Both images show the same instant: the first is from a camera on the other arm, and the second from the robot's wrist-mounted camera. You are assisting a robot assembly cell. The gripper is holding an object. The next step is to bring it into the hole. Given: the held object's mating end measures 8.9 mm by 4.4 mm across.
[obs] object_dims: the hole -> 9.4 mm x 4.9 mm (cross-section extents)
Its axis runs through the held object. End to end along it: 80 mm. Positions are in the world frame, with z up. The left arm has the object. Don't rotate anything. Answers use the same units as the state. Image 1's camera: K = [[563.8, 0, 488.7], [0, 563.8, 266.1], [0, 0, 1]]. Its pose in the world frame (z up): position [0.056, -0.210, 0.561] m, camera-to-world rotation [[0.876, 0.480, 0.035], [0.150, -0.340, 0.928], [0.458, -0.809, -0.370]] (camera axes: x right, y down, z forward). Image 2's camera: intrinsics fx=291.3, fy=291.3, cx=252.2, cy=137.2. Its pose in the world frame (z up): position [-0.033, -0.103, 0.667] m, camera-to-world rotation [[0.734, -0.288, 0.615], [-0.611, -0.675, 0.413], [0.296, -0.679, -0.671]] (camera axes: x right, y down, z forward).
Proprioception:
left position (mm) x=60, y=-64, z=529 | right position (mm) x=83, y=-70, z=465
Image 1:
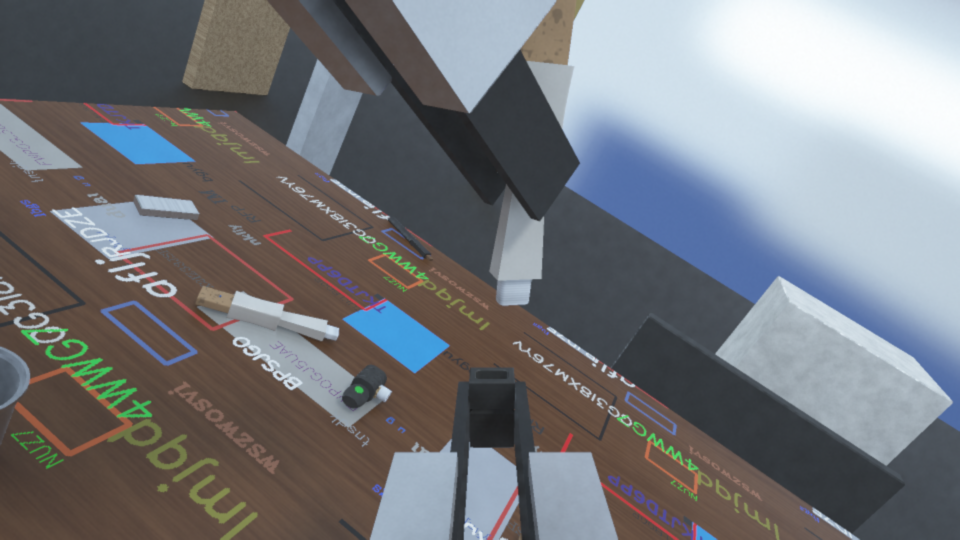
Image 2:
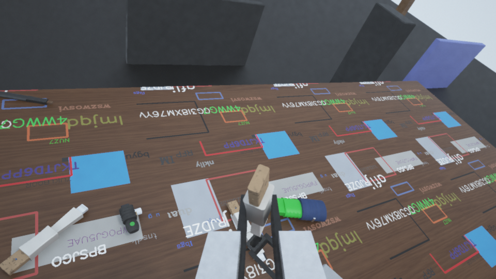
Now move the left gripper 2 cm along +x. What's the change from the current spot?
x=20, y=0, z=0
